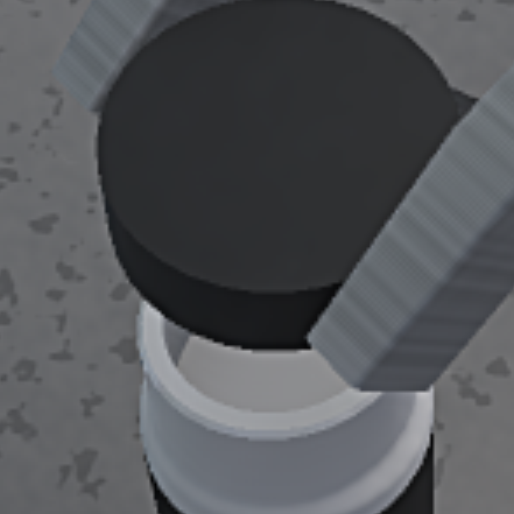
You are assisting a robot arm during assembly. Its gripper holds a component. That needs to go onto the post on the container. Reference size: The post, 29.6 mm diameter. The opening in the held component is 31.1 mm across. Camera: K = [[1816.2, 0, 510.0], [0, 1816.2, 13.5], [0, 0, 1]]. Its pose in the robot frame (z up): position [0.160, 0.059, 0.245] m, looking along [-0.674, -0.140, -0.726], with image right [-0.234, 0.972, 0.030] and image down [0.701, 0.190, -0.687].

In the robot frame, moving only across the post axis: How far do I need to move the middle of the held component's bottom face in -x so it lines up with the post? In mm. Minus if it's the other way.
-1.9
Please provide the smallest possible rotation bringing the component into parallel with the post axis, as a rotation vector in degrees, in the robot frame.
[3, -4, 0]
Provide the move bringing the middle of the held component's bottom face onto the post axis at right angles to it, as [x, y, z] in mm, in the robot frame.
[1.9, -1.2, 0.0]
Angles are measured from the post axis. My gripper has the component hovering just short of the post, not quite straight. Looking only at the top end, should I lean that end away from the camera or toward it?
Away from the camera.
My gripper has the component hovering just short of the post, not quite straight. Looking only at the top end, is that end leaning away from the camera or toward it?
Toward the camera.
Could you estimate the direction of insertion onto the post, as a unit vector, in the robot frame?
[0.00, 0.00, -1.00]
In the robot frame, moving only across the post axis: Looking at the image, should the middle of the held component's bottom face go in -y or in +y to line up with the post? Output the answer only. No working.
-y
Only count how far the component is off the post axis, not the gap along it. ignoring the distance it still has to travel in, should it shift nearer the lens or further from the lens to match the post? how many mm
nearer the lens, 1.3 mm
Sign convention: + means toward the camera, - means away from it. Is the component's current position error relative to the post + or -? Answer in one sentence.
The error is -.
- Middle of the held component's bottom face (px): [283, 199]
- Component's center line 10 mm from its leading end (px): [281, 141]
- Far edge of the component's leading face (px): [269, 63]
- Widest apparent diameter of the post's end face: 269 px
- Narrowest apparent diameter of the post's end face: 221 px
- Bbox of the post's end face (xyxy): [142, 207, 410, 430]
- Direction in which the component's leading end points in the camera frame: [-0.07, 0.63, 0.77]
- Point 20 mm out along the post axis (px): [264, 197]
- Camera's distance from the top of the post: 19.8 cm
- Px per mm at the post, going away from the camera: 7.8
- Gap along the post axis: 17.7 mm
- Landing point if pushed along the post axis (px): [293, 301]
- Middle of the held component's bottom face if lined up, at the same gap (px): [266, 211]
